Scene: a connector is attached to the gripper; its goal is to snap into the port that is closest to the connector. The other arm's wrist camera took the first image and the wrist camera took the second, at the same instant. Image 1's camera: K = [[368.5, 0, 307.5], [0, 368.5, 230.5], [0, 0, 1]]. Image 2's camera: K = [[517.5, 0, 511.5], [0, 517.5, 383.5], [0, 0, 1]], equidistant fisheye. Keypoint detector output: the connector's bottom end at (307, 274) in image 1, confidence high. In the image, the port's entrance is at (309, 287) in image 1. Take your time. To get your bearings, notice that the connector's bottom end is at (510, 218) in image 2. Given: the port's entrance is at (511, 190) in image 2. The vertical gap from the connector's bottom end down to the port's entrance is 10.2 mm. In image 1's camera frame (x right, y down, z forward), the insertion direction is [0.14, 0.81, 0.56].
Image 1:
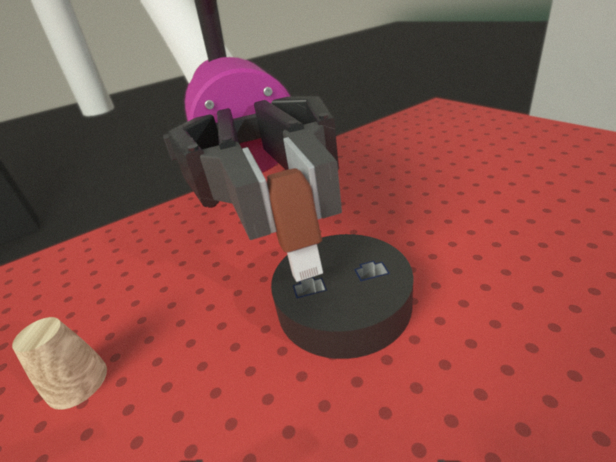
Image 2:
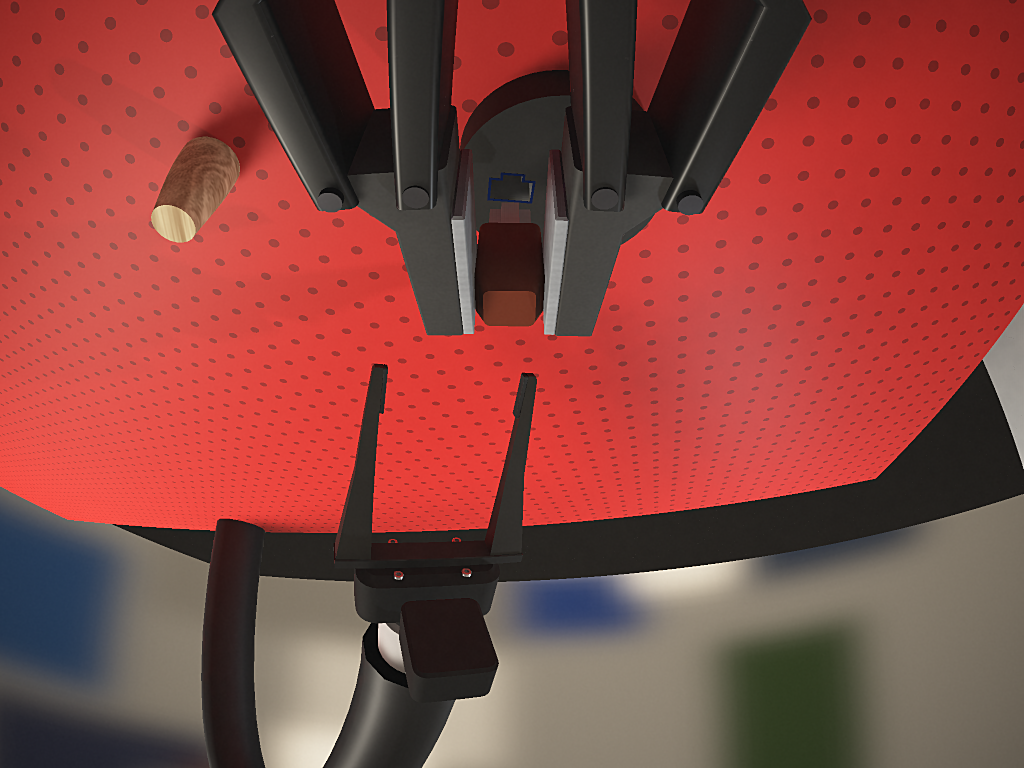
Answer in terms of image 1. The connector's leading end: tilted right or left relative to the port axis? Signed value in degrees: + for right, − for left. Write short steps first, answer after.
Leading end at (307, 274)
30 mm back along its center line: (292, 208)
If it were straight, that would be at (296, 215)
The difference has a component of 3.6 px left
At about 2.6 px/mm, that's 3.6 / 2.6 = 1.4 mm
Its back end leans asin(1.4 / 30) = 3° that way, so its leading end points right
Answer: 3
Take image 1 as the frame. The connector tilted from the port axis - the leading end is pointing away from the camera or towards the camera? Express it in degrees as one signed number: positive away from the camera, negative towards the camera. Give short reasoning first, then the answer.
Leading end at (307, 274)
30 mm back along its center line: (292, 208)
If it were straight, that would be at (296, 215)
The difference has a component of 9.3 px away from the camera
At about 1.34 px/mm, that's 9.3 / 1.34 = 6.9 mm
Its back end leans asin(6.9 / 30) = 13° that way, so its leading end points towards the camera
Answer: -13
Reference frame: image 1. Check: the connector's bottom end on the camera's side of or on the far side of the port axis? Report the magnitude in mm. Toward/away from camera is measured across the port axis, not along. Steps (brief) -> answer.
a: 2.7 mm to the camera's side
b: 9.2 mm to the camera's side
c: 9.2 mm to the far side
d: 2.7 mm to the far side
Image 1: leading end at (307, 274), port at (309, 287)
Image 2: leading end at (510, 218), port at (511, 190)
Let g be the gap along the axis, d the offset away from image 1's camera, and s the offset to the right in image 1
s ≈ 0.3 mm
In image 1 it looks 5.6 mm out along the axis: 0.73 g + 0.68 d = 5.6
In image 2 it looks 8.4 mm out along the axis: 0.61 g - 0.78 d + 0.16 s = 8.4
Solving: g = 10.2 mm, d = -2.7 mm
Answer: a
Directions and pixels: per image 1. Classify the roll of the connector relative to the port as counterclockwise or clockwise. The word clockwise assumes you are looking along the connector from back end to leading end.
counterclockwise
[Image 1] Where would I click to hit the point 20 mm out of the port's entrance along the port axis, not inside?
(303, 252)
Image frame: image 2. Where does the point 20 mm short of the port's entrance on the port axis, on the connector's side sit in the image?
(510, 234)
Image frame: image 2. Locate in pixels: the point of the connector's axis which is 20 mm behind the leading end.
(509, 253)
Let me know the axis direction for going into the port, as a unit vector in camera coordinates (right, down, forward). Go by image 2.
[0.00, -0.86, 0.51]
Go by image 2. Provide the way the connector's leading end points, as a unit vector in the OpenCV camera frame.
[0.00, -0.71, 0.70]
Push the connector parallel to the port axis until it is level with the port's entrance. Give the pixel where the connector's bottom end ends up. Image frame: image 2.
(510, 197)
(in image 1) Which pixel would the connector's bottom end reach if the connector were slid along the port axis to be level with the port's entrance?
(310, 291)
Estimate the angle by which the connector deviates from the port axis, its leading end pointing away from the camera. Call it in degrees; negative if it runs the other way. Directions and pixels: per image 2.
14
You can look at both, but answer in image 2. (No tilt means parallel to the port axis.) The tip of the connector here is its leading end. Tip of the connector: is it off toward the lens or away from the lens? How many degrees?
Away from the lens, 14°
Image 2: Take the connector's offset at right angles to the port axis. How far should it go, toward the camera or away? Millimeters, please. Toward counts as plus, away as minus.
+2.7 mm
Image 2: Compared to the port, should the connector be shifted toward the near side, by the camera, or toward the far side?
Toward the near side, 2.7 mm.
